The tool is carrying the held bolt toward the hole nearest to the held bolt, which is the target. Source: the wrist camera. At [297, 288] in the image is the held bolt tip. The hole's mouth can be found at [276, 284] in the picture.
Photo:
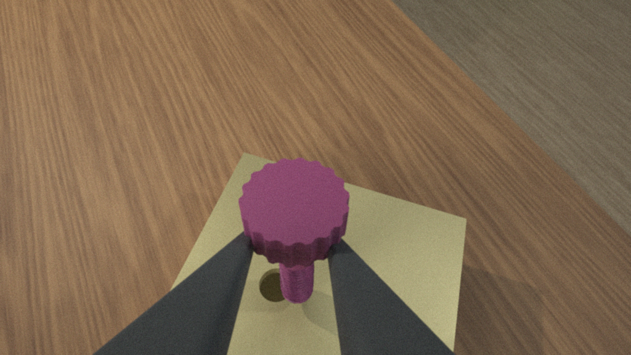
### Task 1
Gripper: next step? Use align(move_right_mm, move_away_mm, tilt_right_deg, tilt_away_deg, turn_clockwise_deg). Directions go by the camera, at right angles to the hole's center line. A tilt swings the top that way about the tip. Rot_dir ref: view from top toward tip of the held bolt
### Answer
align(-10.6, 5.0, 2, -8, 0)
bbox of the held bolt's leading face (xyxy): [282, 275, 312, 303]
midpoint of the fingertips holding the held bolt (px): [291, 231]
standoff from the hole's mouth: 0.90 cm
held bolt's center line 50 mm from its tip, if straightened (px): [300, 248]
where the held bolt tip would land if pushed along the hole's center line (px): [296, 294]
